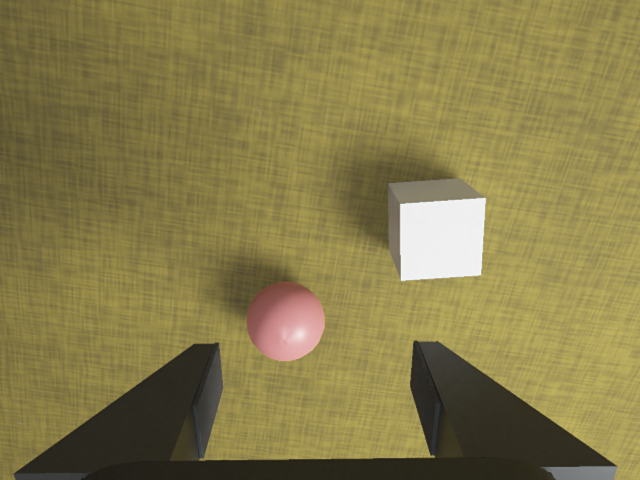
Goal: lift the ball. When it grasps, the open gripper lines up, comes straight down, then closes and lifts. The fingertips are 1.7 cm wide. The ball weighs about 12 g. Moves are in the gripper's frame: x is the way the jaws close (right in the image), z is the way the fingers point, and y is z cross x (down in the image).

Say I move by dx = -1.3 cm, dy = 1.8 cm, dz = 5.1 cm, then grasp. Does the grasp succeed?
Yes

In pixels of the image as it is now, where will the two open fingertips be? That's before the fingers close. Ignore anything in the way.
(216, 326) and (353, 325)

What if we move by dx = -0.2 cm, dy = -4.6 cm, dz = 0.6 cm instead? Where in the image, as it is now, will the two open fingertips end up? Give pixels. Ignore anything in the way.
(204, 216) and (409, 214)

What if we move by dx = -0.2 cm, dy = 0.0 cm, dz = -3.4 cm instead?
(188, 453) and (433, 450)

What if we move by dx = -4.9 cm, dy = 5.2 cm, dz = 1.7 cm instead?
(110, 454) and (263, 452)

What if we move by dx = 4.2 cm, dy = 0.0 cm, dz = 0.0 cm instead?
(359, 364) and (548, 362)
